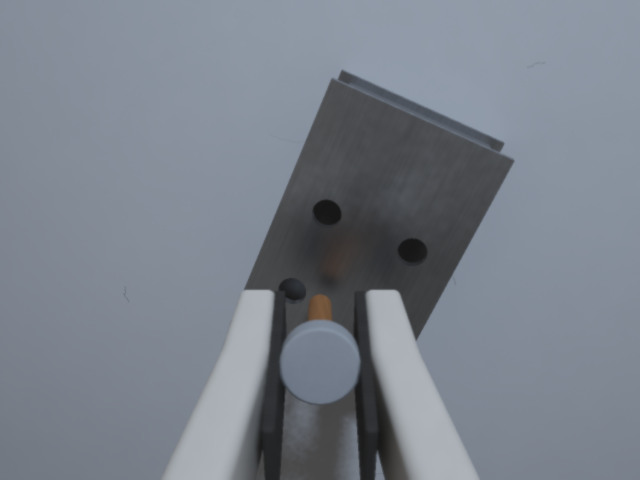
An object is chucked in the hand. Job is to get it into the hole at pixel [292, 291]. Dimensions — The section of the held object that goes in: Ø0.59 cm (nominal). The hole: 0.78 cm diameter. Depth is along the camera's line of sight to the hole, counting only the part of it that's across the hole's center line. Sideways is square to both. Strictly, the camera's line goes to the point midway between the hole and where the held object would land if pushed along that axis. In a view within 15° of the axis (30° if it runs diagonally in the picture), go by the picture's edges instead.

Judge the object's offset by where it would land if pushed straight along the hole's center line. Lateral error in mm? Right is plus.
8.3 mm

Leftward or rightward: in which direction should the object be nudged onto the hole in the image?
Leftward

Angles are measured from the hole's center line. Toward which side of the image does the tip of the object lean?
Left

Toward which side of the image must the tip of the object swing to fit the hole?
Right

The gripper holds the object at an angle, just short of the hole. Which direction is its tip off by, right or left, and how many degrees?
Left, 4 degrees

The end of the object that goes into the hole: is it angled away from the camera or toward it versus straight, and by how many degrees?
Away from the camera, 12°

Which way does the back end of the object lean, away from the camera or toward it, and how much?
Toward the camera, 12 degrees.

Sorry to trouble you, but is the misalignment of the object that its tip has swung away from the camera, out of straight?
Yes
